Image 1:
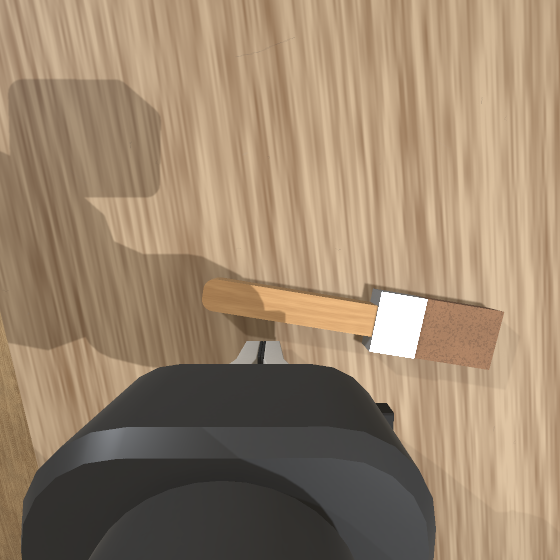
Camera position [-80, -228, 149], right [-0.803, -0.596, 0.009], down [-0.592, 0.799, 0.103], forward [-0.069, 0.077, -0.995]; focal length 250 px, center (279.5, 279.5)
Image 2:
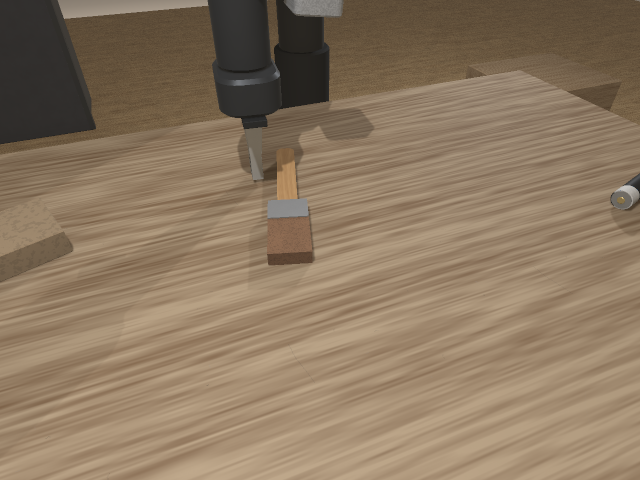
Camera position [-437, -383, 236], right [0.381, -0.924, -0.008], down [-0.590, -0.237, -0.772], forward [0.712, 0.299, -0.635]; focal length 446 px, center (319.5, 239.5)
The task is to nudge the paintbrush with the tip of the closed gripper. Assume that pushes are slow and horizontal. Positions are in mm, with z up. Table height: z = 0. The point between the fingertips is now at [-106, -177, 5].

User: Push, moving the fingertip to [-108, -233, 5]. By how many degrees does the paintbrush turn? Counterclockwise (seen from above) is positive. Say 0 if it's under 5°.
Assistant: -25

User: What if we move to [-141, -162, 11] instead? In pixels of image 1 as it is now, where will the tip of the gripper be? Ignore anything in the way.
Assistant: [294, 407]

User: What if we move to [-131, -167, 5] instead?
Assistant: [286, 385]

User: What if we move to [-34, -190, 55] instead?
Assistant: [117, 262]
